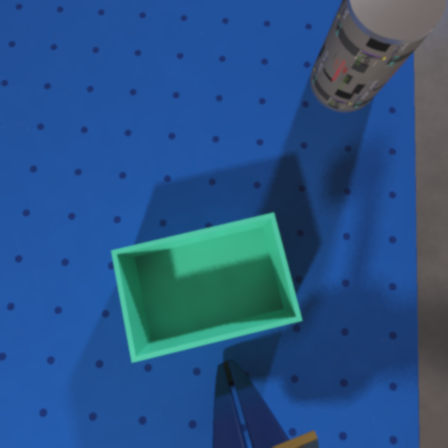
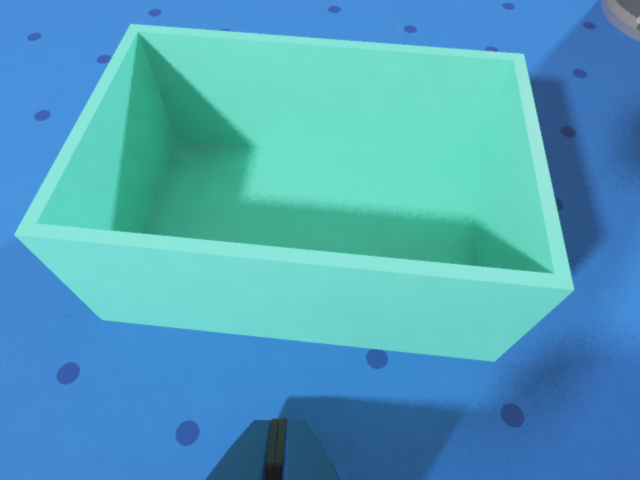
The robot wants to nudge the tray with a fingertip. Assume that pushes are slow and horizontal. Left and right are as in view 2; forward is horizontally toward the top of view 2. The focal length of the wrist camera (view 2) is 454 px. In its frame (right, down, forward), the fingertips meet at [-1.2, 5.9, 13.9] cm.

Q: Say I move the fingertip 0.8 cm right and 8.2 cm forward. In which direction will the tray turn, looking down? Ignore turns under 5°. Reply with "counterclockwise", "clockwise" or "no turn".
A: no turn
